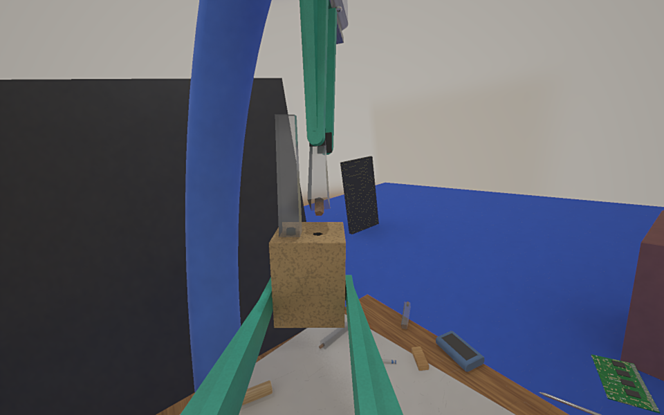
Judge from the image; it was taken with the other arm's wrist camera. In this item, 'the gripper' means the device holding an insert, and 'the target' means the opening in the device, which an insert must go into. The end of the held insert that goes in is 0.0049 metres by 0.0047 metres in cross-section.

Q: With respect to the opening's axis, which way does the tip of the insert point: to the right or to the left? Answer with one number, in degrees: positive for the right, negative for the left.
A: 0

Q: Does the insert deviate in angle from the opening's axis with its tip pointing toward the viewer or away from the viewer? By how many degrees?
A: 52° toward

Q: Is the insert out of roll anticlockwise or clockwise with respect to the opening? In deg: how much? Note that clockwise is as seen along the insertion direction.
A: Hard to tell from this view: somewhere between 12° clockwise and 37° anticlockwise. I'd look again from closer, or from another side.

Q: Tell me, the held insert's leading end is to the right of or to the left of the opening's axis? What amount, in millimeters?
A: 0.9 mm right

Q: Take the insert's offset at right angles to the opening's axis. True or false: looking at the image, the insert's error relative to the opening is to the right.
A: True

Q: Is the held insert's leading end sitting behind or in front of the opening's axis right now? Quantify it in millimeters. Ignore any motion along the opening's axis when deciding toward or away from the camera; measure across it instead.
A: 2.0 mm behind

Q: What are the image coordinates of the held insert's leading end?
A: [319, 213]

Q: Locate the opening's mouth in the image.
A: [317, 234]

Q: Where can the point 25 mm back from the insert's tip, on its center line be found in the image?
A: [318, 178]

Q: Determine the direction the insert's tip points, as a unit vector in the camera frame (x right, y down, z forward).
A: [0.04, 0.79, -0.61]

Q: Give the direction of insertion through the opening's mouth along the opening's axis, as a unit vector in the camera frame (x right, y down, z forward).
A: [0.00, 0.97, 0.25]

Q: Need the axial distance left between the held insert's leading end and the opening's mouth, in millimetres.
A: 10.5

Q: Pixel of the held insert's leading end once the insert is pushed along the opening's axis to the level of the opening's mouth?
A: [319, 232]
